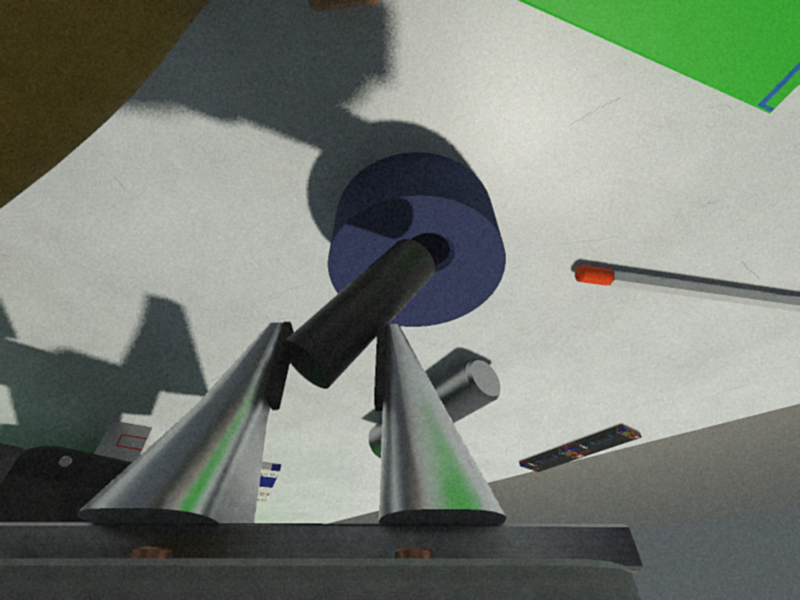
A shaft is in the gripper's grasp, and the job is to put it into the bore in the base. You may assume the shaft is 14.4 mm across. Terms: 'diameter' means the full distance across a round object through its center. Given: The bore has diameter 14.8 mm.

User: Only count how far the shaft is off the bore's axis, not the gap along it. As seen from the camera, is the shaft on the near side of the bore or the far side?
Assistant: near
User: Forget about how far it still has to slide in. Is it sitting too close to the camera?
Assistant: Yes
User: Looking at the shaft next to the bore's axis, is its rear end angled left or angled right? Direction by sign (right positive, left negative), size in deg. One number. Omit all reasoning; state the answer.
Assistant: -34.2
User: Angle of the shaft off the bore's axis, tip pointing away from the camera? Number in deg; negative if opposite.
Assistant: 5.8
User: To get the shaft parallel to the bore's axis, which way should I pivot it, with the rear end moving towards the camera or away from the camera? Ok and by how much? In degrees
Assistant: Away, 5.8 deg
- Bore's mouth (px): (427,253)
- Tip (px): (413,260)
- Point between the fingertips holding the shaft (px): (335,329)
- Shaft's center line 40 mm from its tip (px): (318,353)
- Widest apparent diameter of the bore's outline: 45 px
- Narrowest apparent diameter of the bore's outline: 34 px
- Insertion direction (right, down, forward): [0.00, -0.74, 0.67]
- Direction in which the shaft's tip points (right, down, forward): [0.56, -0.59, 0.58]
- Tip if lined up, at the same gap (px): (429,281)
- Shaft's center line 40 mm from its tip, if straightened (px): (418,383)
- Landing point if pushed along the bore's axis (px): (412,233)
